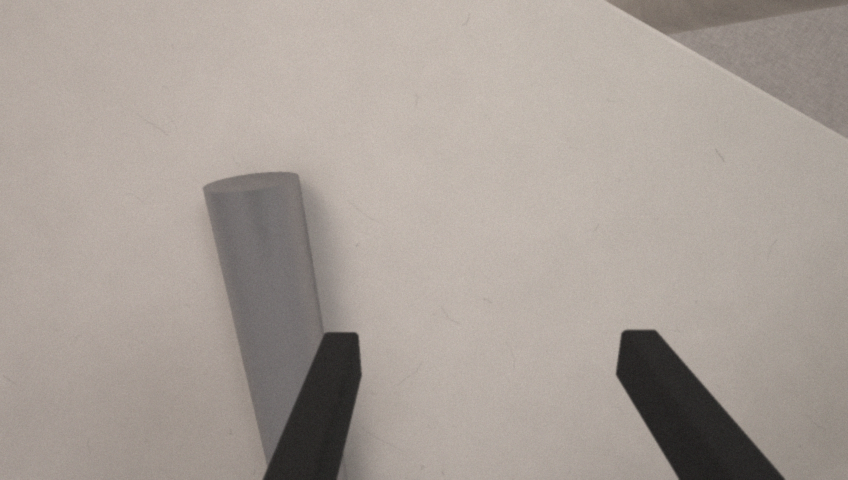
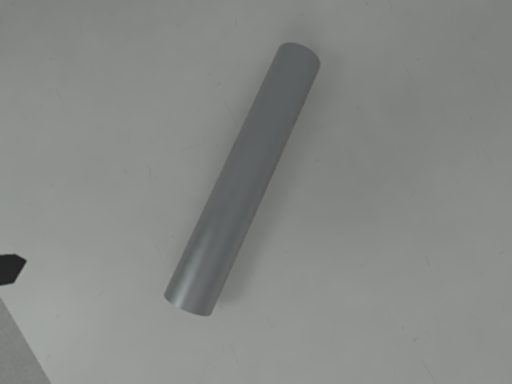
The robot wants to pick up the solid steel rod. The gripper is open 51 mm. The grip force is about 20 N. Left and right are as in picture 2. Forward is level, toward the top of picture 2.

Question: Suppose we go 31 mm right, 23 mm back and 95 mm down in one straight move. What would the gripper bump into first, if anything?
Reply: Nothing
